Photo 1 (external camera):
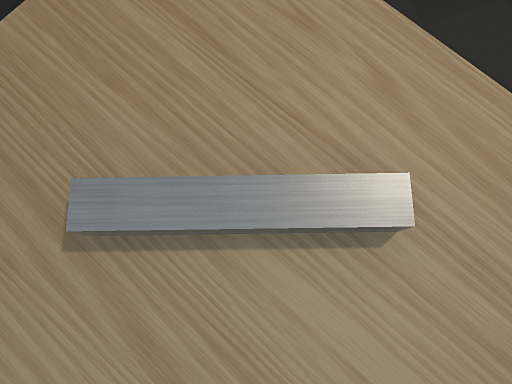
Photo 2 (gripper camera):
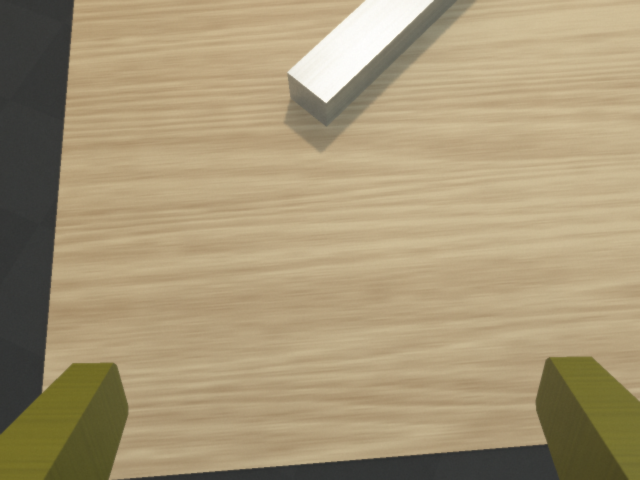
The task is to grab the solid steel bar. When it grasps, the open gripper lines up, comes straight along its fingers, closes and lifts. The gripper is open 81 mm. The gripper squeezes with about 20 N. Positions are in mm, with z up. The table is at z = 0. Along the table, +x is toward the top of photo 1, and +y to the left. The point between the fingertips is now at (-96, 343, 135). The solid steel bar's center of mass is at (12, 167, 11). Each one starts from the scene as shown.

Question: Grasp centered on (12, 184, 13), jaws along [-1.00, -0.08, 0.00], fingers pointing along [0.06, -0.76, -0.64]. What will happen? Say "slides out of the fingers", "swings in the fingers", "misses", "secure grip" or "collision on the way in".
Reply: secure grip

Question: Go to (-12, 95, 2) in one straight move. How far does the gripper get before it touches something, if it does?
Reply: About 242 mm
